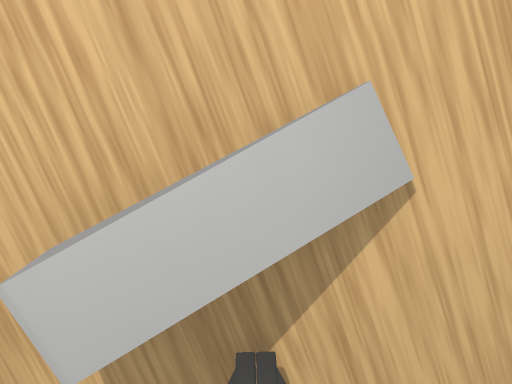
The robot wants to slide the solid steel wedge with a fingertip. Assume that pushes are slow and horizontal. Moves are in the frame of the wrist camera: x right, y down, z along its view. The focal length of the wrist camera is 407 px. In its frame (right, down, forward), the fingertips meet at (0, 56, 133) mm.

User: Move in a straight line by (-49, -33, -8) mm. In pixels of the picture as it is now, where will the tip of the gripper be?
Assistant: (96, 265)

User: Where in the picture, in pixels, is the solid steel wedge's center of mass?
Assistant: (181, 245)

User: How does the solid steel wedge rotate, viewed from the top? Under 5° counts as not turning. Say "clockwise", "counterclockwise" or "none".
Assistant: clockwise
